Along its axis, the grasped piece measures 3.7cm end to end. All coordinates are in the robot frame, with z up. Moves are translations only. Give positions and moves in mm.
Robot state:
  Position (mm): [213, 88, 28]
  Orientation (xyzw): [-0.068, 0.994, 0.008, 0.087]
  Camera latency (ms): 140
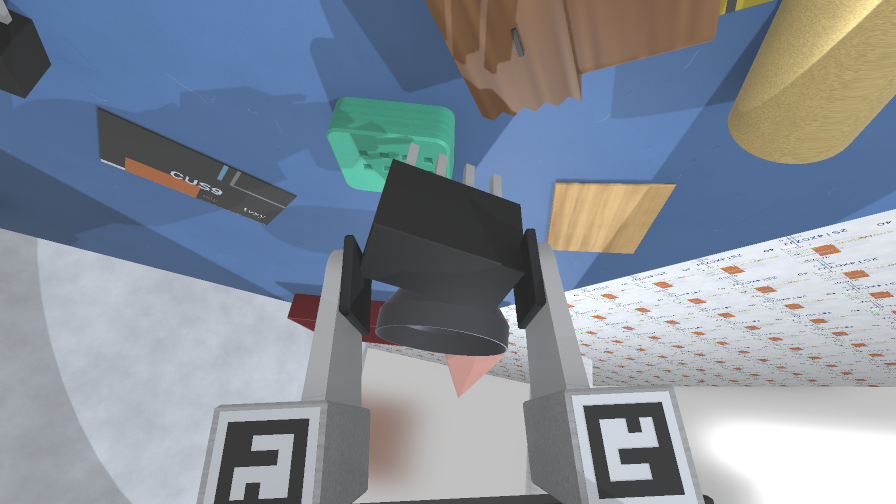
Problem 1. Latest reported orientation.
[-0.068, 0.994, 0.008, 0.087]
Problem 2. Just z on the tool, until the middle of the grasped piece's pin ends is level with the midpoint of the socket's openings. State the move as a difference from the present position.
[0, 0, -22]
